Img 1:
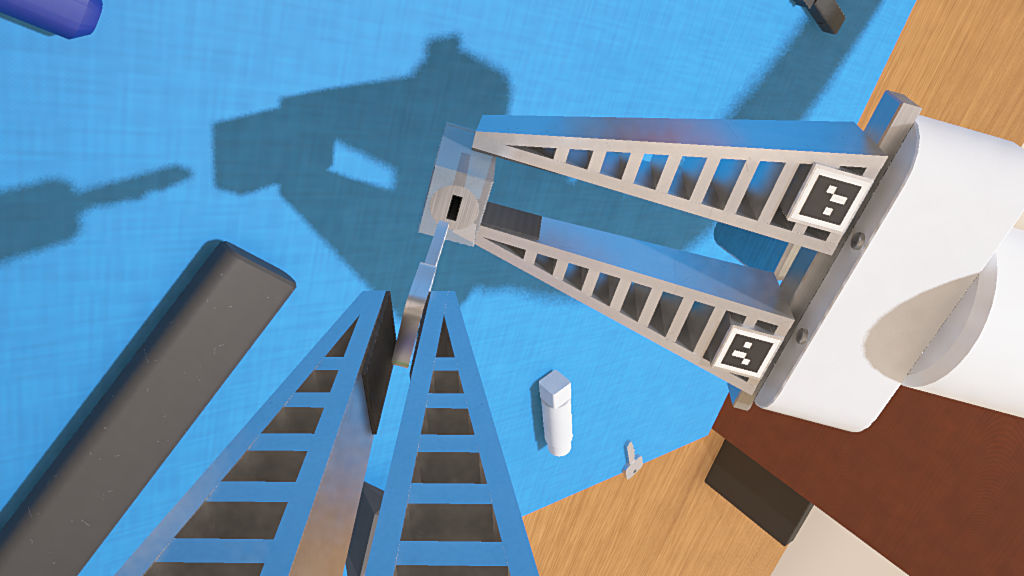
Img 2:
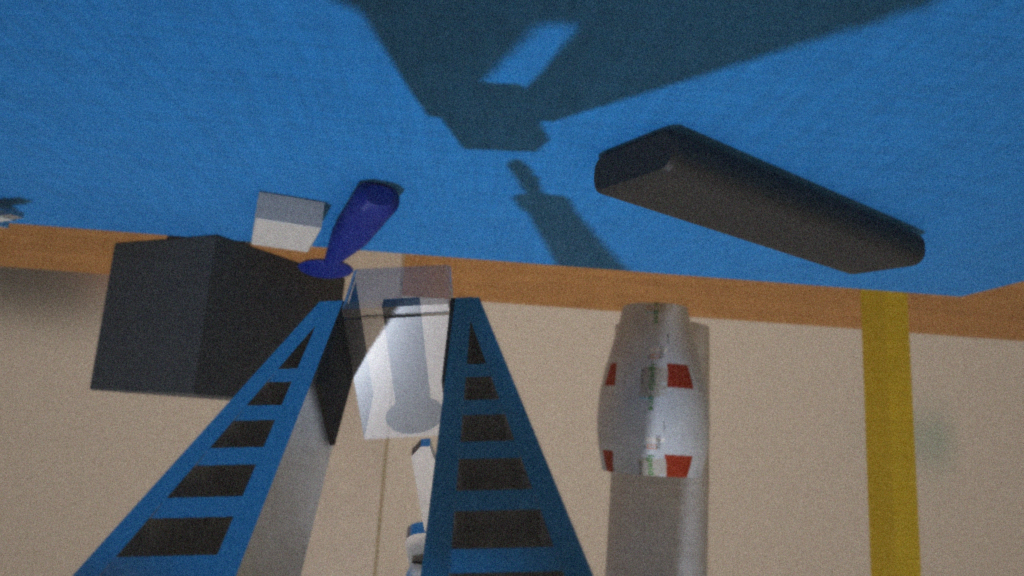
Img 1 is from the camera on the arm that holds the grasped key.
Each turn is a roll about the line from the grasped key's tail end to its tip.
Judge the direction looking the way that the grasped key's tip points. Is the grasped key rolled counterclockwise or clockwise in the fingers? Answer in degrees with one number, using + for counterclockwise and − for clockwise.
-16
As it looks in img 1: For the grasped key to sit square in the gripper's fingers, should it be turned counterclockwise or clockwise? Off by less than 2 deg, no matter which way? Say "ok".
counterclockwise
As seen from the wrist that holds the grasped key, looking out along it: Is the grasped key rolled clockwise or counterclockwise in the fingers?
clockwise
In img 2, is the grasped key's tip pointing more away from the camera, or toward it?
toward
